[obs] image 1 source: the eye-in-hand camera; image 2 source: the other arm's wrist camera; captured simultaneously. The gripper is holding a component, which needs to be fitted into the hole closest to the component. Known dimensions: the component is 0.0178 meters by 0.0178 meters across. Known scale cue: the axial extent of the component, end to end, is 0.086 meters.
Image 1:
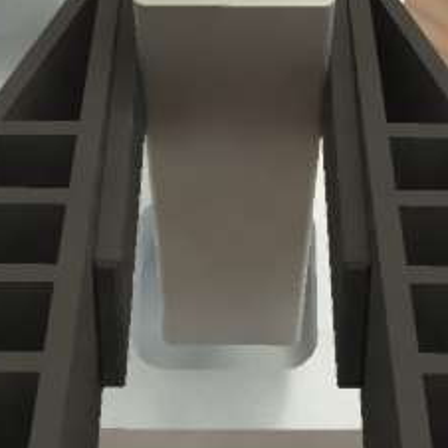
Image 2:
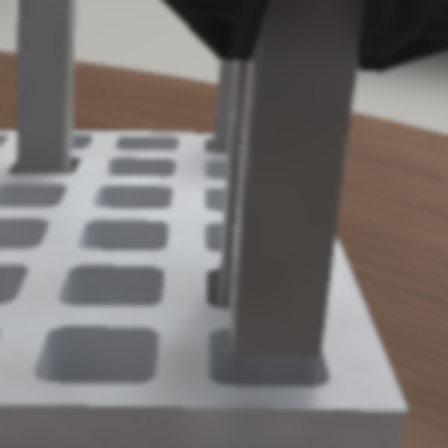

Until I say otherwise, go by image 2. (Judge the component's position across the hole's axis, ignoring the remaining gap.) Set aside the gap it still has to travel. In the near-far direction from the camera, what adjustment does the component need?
Move it farther from the camera.
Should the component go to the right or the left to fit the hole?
It should go to the left.
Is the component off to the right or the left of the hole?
It's off to the right.
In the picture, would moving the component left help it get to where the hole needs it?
Yes
